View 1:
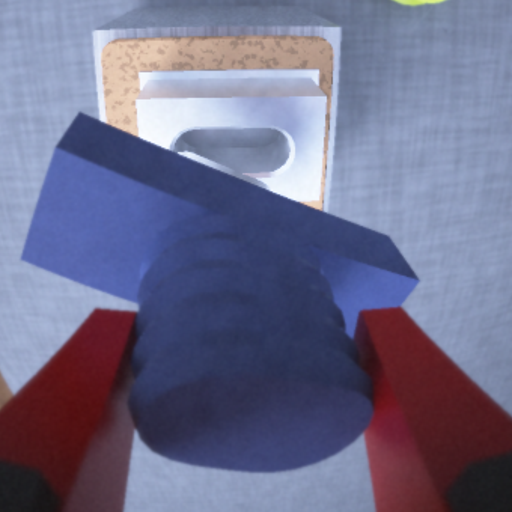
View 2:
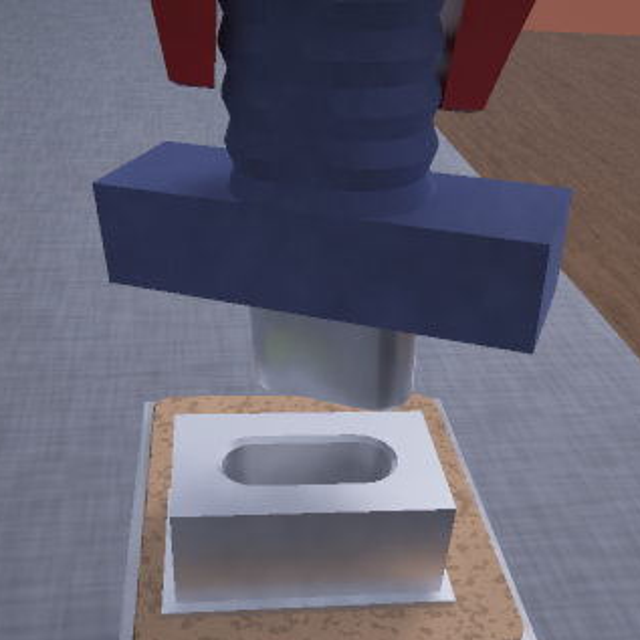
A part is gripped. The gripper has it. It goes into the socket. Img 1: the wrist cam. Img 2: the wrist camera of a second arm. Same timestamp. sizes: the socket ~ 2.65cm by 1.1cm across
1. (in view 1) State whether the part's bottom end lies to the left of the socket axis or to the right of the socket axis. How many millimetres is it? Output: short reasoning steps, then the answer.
Leading end at x=218, y=184, socket at x=232, y=153
Gap along the axis ≈ 12.2 mm
Pushed straight in, it lands at x=218, y=159
Its miss has a component of 14.5 px to the left
Scale that way ≈ 4.48 px/mm
Offset = 14.5 / 4.48 = 3.2 mm
So: 3.2 mm left

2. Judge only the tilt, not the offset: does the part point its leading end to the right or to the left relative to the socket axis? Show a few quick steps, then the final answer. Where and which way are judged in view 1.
Leading end at x=218, y=184
50 mm back along its center line: x=253, y=396
If it were straight, that would be at x=223, y=397
The difference has a component of 30.3 px to the right
At about 9.41 px/mm, that's 30.3 / 9.41 = 3.2 mm
Its tail end leans asin(3.2 / 50) = 4° that way, so its leading end points to the left
So: left

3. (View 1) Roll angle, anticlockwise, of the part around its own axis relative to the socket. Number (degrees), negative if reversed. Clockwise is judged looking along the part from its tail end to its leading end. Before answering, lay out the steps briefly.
Across its leading end, its midline runs from x=165, y=163 to x=268, y=204
Matched to the socket, that would run from x=161, y=187 to x=275, y=181
So it's rolled about 27° clockwise
So: -27

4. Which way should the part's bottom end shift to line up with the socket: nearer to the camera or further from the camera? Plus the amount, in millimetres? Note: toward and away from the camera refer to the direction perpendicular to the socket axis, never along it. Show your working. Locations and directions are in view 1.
View 1: leading end at x=218, y=184, socket at x=232, y=153
View 2: leading end at x=331, y=386, socket at x=307, y=458
Let g be the gap along the axis, d the offset away from view 1's camera, and s the offset to the right in view 1
s ≈ -3.2 mm
In view 1 it looks 6.1 mm out along the axis: 0.4 g + 0.92 d + 0.04 s = 6.1
In view 2 it looks 10.9 mm out along the axis: 0.8 g + 0.59 d - 0.09 s = 10.9
Solving: g = 12.2 mm, d = 1.5 mm
So: 1.5 mm nearer

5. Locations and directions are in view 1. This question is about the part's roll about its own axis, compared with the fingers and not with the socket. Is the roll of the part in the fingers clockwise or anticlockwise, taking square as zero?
clockwise
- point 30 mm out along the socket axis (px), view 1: x=238, y=226
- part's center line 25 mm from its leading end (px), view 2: x=331, y=222
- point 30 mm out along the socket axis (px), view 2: x=317, y=278
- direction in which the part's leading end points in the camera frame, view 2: [0.00, 0.80, 0.61]
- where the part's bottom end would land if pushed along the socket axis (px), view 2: x=327, y=452
